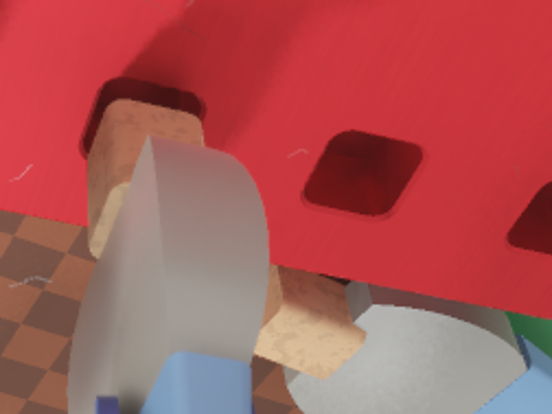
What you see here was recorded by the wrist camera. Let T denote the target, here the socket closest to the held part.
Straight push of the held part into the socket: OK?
Yes. It's lined up and straight, so slide it straight in.
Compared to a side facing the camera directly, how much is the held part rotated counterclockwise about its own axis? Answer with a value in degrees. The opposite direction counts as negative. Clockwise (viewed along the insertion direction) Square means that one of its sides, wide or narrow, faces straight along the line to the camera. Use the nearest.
-22
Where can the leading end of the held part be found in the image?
(143, 142)
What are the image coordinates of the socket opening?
(141, 129)
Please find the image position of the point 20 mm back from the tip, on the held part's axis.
(151, 239)
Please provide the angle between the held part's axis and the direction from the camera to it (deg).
39
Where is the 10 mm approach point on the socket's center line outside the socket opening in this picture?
(145, 173)
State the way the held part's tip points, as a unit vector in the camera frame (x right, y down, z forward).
[-0.02, -0.70, 0.72]
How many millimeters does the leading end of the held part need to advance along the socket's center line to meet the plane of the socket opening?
3.3 mm
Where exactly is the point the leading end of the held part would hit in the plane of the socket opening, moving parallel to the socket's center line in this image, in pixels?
(141, 128)
